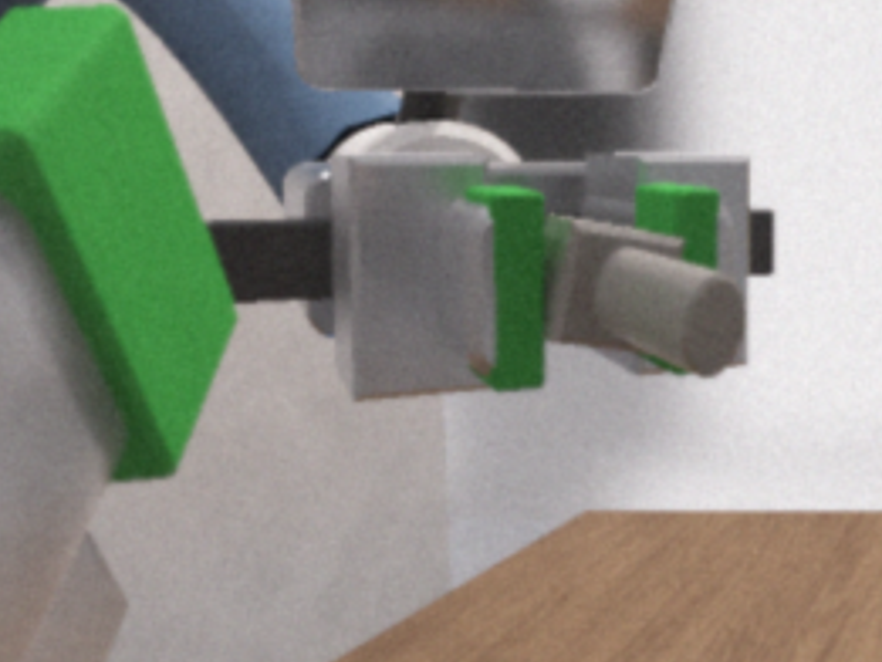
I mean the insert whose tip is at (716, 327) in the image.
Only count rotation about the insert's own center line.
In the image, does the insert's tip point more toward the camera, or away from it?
Toward
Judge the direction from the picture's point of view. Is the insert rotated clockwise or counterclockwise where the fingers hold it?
Clockwise
